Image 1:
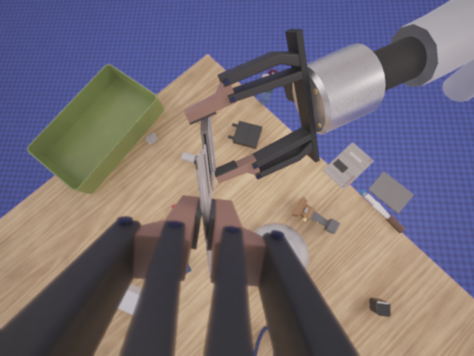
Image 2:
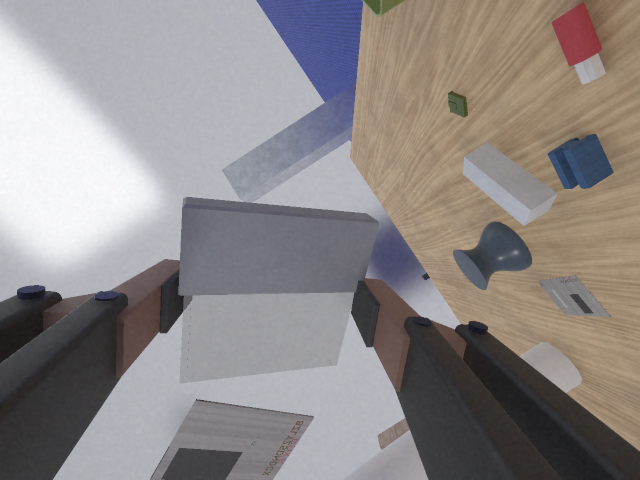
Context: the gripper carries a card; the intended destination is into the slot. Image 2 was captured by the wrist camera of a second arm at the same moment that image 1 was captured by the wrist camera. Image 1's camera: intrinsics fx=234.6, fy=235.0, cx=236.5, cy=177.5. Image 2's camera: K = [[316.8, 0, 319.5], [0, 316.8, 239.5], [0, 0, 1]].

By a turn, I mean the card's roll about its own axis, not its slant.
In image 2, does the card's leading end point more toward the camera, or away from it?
toward
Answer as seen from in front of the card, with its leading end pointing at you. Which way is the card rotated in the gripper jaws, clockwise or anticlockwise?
clockwise
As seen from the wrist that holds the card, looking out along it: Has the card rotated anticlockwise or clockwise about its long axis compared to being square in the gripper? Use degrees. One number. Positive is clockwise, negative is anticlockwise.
-13
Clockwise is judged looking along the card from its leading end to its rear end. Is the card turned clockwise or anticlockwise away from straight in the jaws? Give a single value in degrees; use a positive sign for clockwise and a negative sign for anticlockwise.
13
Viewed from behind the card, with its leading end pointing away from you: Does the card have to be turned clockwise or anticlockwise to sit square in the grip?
clockwise
